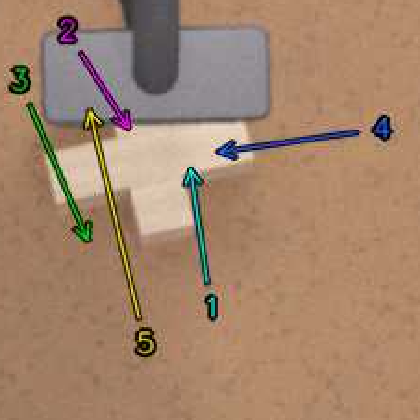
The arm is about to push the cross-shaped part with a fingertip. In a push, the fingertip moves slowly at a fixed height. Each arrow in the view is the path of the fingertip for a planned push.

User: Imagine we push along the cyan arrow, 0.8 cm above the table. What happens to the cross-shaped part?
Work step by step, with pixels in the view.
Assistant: The push goes from (207, 282) to (190, 169).
In the view, it goes mostly up.
The center of mass is at (149, 162).
The push's line passes right of the center of mass.
Pushing up, right of the center of mass, turns it counterclockwise.
Answer: It slides, and turns counterclockwise by about 20° (seen from above).
